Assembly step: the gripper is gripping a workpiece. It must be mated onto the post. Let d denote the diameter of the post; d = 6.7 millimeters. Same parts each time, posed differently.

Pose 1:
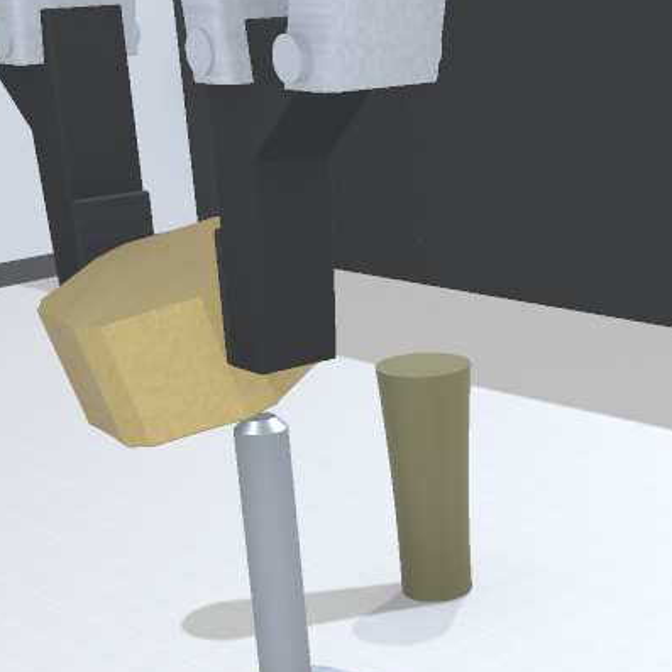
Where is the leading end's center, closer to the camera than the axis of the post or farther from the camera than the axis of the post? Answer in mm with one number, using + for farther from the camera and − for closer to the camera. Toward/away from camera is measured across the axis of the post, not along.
-3.8

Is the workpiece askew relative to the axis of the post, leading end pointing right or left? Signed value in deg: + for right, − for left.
15

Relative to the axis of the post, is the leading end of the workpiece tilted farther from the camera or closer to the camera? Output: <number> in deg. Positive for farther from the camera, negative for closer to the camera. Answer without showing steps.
7
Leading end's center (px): x=209, y=385
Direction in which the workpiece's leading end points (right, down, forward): [0.25, 0.81, 0.52]

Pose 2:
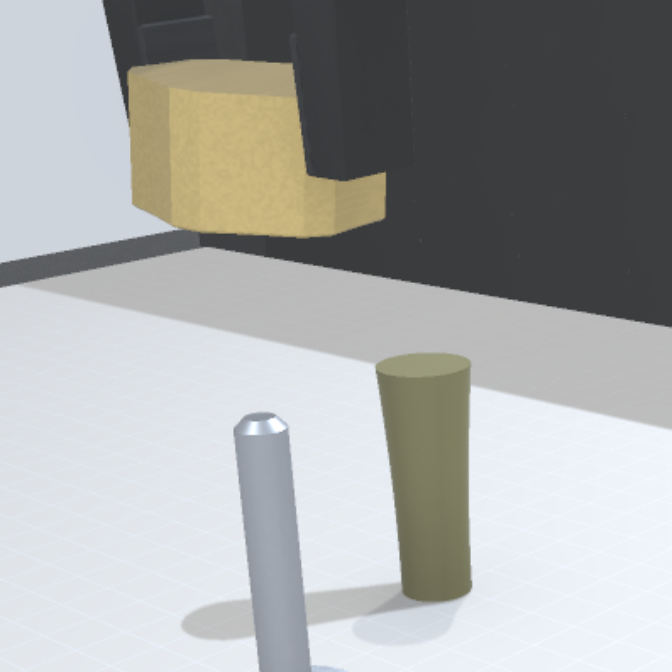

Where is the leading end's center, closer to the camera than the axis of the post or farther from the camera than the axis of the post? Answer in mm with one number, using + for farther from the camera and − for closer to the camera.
1.6

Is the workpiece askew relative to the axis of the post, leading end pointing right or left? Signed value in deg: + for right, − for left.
-5

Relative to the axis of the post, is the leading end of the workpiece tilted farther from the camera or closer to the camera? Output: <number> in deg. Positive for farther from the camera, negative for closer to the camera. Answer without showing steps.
3
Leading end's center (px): x=260, y=210
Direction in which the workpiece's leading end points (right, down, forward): [-0.07, 0.91, 0.41]

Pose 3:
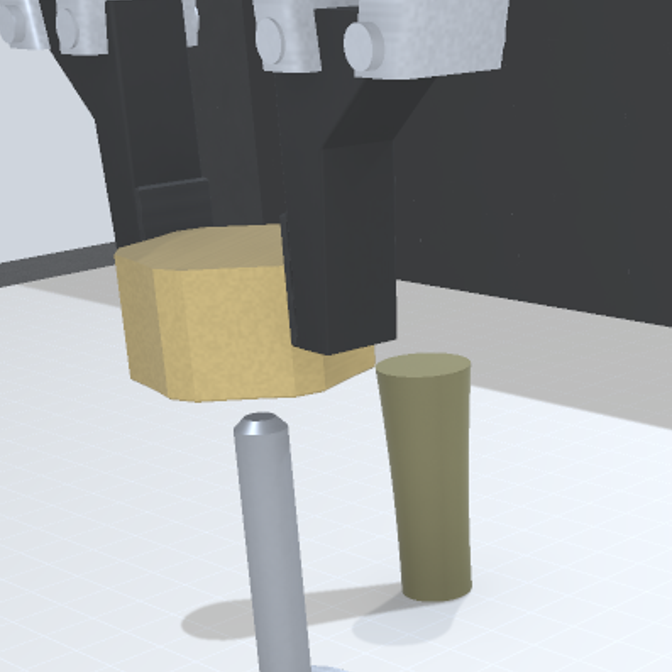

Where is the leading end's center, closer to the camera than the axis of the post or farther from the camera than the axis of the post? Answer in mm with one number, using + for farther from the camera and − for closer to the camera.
0.0

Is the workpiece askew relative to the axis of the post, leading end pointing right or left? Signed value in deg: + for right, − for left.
0

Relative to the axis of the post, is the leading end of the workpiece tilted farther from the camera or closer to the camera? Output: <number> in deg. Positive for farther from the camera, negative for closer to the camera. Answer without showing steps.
0
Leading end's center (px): x=254, y=370
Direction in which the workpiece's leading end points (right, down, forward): [0.03, 0.92, 0.39]

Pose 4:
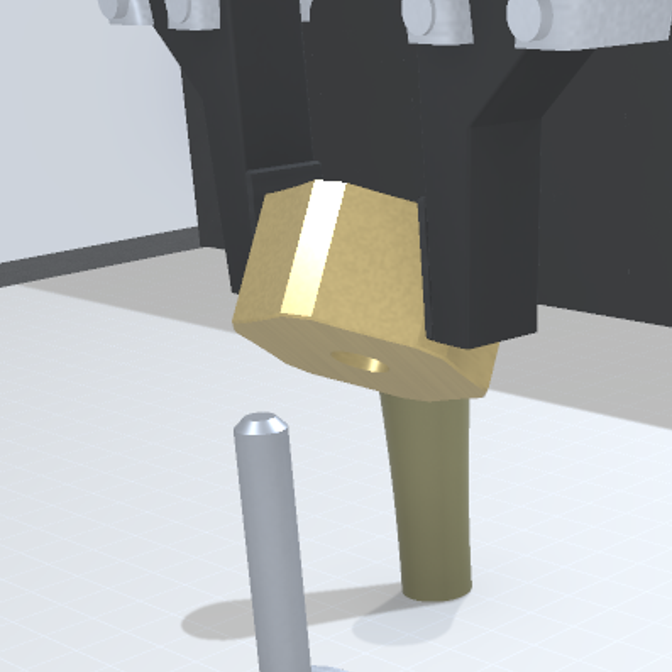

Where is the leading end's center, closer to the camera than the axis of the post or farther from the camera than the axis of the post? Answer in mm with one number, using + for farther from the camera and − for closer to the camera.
-17.0

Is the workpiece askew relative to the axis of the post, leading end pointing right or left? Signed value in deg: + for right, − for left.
-19

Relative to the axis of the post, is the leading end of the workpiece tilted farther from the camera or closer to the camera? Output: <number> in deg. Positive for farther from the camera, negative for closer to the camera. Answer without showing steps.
-27
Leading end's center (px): x=360, y=361
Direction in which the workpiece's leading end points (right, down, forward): [-0.23, 0.97, -0.11]
